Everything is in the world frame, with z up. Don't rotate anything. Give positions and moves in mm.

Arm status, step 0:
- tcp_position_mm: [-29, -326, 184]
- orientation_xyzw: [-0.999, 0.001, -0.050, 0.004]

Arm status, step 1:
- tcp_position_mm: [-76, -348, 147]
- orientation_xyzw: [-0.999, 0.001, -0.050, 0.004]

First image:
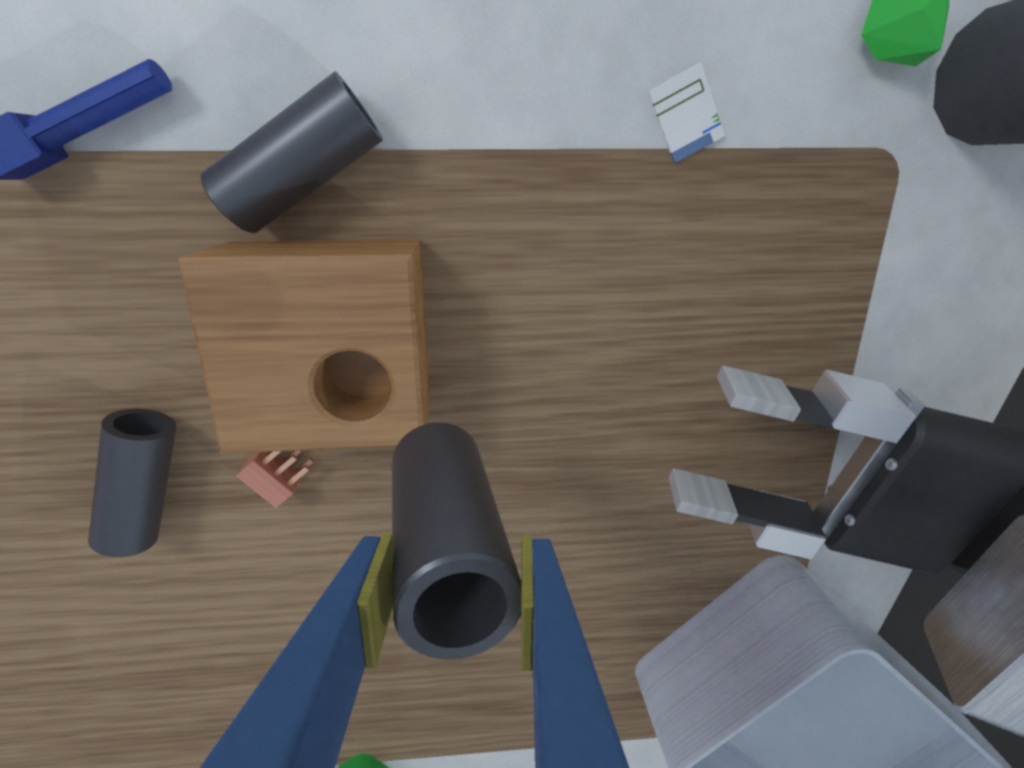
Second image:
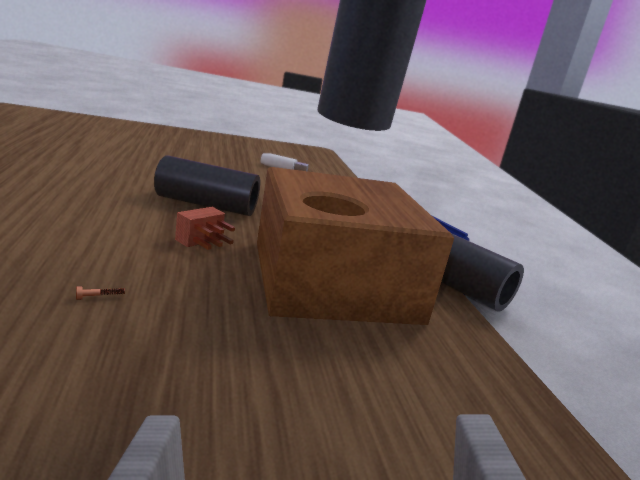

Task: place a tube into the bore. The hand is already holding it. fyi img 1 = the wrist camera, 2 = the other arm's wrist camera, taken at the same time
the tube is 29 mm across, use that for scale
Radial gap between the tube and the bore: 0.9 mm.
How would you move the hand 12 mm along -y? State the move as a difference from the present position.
[0, -12, 0]
